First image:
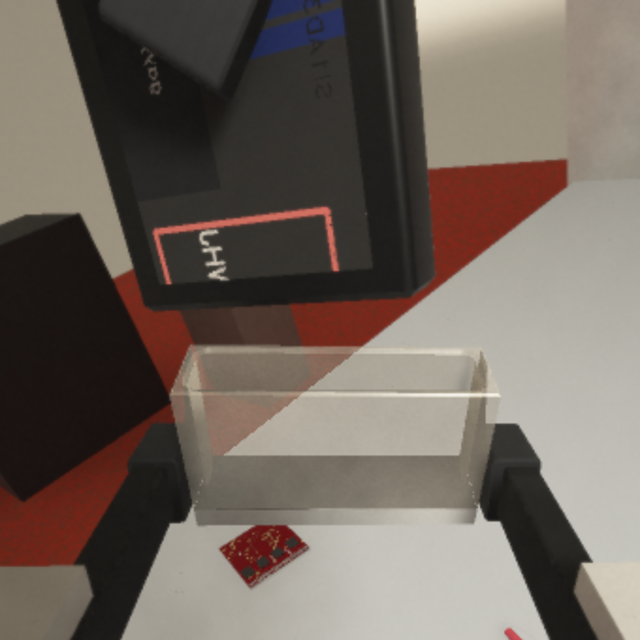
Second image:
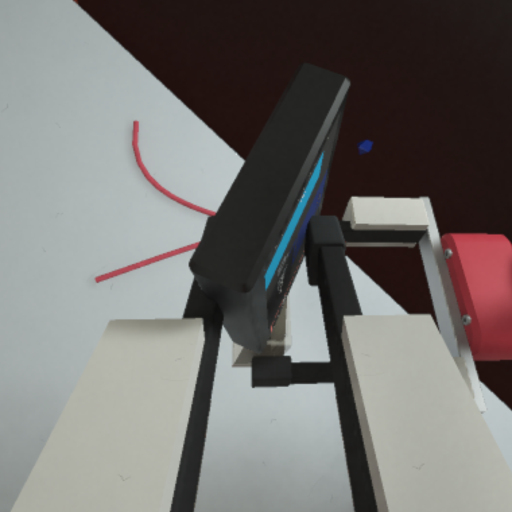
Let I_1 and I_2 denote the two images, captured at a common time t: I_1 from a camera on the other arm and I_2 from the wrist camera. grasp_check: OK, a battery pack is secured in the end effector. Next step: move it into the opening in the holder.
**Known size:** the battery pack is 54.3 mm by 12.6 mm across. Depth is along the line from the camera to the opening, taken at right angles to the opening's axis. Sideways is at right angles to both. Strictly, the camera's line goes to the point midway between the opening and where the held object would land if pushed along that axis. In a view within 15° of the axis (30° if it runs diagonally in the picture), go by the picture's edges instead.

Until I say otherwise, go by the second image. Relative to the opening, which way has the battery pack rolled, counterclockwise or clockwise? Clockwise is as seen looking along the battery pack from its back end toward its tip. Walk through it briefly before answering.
Across its tip, its midline runs from [264, 276] to [288, 286]
Matched to the opening, that would run from [263, 281] to [289, 281]
So it's rolled about 24° clockwise
=> Clockwise
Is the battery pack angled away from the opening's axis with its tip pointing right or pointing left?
Right
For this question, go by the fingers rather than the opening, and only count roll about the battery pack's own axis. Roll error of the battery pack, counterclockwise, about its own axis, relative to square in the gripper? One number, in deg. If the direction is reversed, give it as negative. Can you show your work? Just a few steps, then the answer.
Across its tip, its midline runs from [264, 276] to [288, 286]
Square in the fingers, that would run from [263, 281] to [289, 281]
So it's rolled about 24° clockwise
=> -24
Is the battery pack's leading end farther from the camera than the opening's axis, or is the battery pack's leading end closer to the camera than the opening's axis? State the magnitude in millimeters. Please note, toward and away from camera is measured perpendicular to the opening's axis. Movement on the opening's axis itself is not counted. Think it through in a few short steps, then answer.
The second image: tip at [276, 281], opening at [267, 274]
The first image: tip at [281, 299], opening at [336, 368]
Let g be the gap along the axis, d the offset away from the second image's camera, and s the offset to the right in the second image
s ≈ 4.4 mm
In the second image it looks -1.0 mm out along the axis: 0.48 g + 0.88 d - 0.02 s = -1.0
In the first image it looks 12.1 mm out along the axis: 0.86 g - 0.22 d - 0.45 s = 12.1
Solving: g = 14.1 mm, d = -8.7 mm
=> 8.7 mm closer
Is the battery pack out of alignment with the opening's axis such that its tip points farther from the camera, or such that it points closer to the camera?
Farther
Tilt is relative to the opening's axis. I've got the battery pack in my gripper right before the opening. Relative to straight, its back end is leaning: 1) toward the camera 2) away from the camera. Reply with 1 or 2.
1
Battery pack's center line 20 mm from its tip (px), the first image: [258, 175]
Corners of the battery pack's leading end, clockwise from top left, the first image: [151, 311], [184, 299], [429, 284], [410, 298]
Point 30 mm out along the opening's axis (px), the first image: [337, 206]
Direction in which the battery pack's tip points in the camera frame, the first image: [0.13, 0.90, 0.42]
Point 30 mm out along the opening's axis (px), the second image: [285, 238]
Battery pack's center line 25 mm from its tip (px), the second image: [276, 259]
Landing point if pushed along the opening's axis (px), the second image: [268, 295]
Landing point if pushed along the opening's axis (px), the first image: [285, 368]
